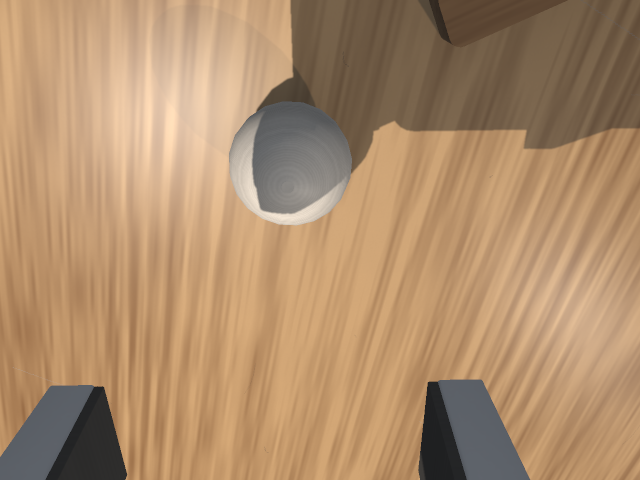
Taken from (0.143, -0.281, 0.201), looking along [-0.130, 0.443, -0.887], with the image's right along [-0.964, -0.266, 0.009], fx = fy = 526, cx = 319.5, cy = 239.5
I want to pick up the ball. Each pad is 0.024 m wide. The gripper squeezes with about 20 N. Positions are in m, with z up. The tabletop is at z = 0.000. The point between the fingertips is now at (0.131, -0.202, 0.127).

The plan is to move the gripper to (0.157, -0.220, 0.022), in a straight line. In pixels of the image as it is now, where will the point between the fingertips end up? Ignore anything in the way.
(231, 147)

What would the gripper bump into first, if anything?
The ball

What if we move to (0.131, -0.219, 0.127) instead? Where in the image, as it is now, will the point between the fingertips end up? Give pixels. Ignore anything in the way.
(290, 365)

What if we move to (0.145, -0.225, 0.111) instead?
(233, 274)

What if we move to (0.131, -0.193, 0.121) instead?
(261, 439)

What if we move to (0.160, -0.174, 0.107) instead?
(135, 423)
